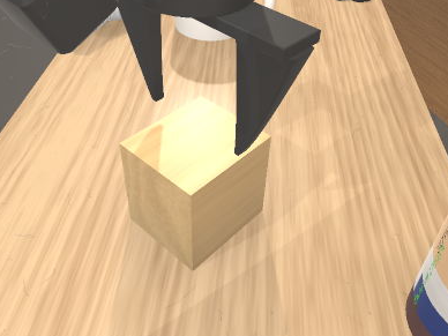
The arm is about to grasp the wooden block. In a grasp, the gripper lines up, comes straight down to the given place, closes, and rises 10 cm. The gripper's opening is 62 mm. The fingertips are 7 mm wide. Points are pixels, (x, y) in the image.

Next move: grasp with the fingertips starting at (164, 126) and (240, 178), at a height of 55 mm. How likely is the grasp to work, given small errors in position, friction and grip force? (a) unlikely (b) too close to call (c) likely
b
